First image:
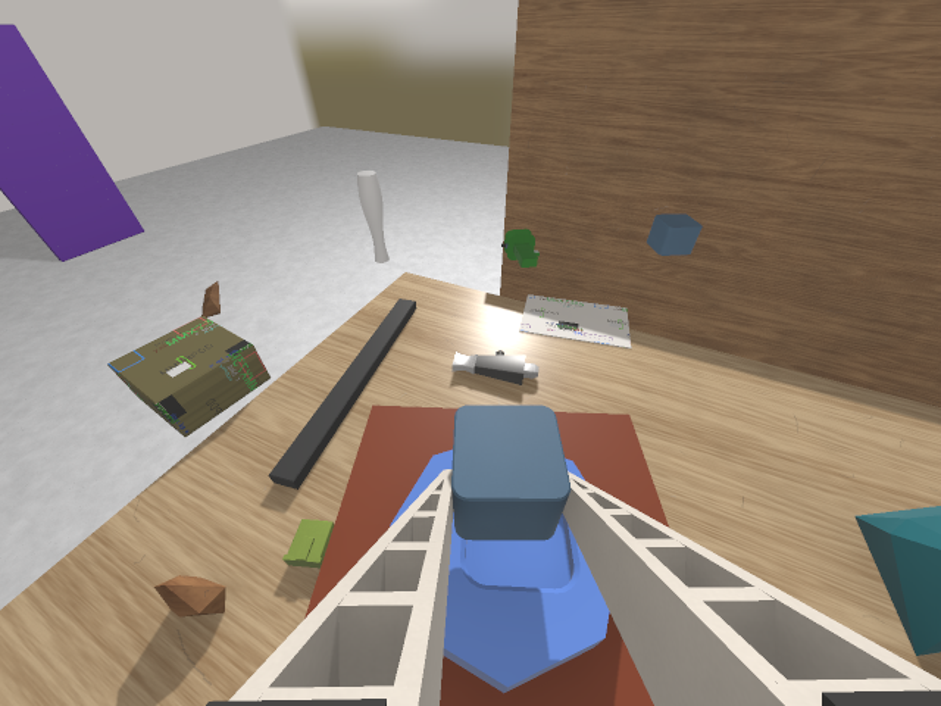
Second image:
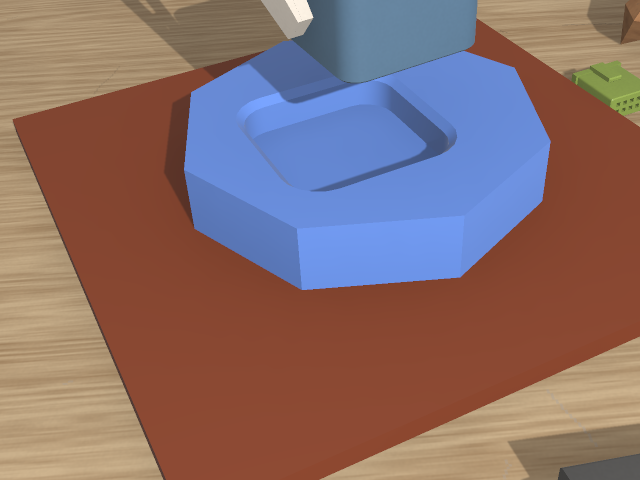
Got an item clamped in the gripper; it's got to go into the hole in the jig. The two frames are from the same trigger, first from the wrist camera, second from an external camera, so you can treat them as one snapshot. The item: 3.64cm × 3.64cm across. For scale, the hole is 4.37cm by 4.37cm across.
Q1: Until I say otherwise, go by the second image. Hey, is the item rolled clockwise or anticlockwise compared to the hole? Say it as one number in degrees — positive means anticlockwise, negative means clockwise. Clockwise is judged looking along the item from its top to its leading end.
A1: 2
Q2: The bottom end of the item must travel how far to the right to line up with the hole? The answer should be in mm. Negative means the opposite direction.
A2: -8.4
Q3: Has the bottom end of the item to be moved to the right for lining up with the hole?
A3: No
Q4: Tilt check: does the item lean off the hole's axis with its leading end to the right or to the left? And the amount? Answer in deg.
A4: 0°
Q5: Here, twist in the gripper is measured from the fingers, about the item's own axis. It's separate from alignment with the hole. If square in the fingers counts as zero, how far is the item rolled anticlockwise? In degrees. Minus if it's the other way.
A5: -1
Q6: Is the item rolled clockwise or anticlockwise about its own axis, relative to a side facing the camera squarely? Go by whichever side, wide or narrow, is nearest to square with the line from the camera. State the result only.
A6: Anticlockwise
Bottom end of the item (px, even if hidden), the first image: [502, 491]
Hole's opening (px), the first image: [518, 526]
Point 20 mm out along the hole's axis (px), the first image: [522, 505]
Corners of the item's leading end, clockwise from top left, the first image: [458, 451], [541, 451], [555, 539], [455, 538]
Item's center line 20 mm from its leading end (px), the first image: [505, 463]
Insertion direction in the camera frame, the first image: [0.00, 0.74, 0.67]
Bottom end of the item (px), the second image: [375, 36]
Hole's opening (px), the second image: [343, 125]
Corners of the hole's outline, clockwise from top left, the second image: [233, 109], [376, 67], [462, 141], [303, 194]
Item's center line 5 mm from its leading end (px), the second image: [375, 16]
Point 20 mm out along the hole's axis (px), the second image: [341, 54]
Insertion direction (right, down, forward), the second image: [0.05, 0.77, 0.64]
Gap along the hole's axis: 24.1 mm
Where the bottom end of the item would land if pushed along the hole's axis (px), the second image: [376, 122]
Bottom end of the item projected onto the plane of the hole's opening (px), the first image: [499, 518]
